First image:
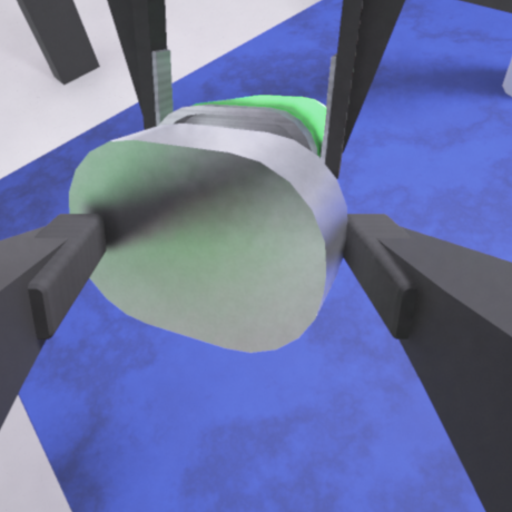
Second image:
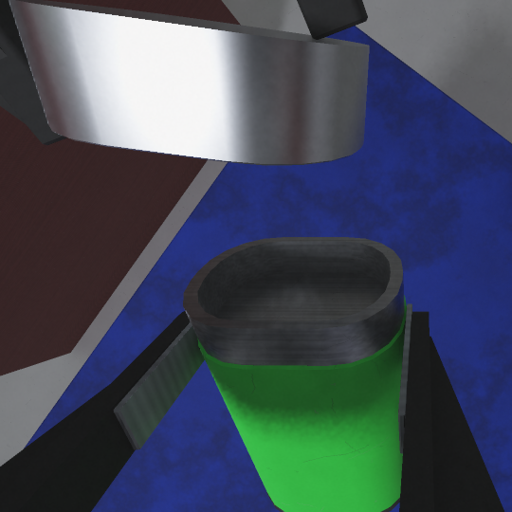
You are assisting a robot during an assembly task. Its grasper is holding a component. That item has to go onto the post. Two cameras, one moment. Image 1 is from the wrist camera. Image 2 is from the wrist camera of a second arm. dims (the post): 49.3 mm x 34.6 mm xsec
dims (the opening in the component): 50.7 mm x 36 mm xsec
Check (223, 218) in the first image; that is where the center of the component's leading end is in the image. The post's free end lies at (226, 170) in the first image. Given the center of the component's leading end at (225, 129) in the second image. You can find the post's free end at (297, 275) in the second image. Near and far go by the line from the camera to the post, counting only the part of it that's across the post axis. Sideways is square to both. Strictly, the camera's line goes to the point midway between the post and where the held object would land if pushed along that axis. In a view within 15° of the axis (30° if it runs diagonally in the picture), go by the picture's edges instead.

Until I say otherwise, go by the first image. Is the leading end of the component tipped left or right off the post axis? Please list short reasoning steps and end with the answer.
Leading end at (223, 218)
10 mm back along its center line: (201, 234)
If it were straight, that would be at (208, 231)
The difference has a component of 6.7 px left
At about 4.73 px/mm, that's 6.7 / 4.73 = 1.4 mm
Its tail end leans asin(1.4 / 10) = 8° that way, so its leading end points right
Final answer: Right

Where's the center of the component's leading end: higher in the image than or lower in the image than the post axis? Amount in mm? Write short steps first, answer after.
Leading end at (223, 218), post at (226, 170)
Gap along the axis ≈ 33.1 mm
Pushed straight on, it lands at (257, 186)
Its miss has a component of 14.5 px down in the image
Scale that way ≈ 3.45 px/mm
Offset = 14.5 / 3.45 = 4.2 mm
Final answer: 4.2 mm lower

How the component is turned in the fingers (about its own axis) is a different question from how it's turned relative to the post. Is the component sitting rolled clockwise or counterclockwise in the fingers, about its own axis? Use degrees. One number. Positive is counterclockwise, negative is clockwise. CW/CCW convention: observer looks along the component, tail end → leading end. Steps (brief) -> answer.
Across its leading end, its midline runs from (221, 294) to (224, 127)
Square in the fingers, that would run from (223, 294) to (223, 127)
So it's rolled about 1° clockwise
Final answer: -1

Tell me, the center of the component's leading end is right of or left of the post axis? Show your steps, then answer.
Leading end at (223, 218), post at (226, 170)
Gap along the axis ≈ 33.1 mm
Pushed straight on, it lands at (257, 186)
Its miss has a component of 30.7 px right
Scale that way ≈ 3.37 px/mm
Offset = 30.7 / 3.37 = 9.1 mm
Final answer: Right

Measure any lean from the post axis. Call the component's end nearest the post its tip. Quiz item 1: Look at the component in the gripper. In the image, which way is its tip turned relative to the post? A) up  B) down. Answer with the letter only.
A

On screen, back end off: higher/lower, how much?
Lower, 5°
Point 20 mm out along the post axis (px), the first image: (203, 184)
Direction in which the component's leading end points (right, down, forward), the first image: [0.43, -0.39, 0.82]
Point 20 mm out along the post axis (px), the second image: (279, 198)
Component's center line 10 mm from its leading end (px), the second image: (218, 73)
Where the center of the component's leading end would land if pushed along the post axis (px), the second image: (264, 266)

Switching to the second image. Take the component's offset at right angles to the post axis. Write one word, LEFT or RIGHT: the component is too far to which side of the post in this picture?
LEFT

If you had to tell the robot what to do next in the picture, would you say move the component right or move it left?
I'd say move it right.

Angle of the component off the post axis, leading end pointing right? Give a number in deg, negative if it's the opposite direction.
-9

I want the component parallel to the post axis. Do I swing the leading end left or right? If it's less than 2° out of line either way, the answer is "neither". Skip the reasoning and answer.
Right
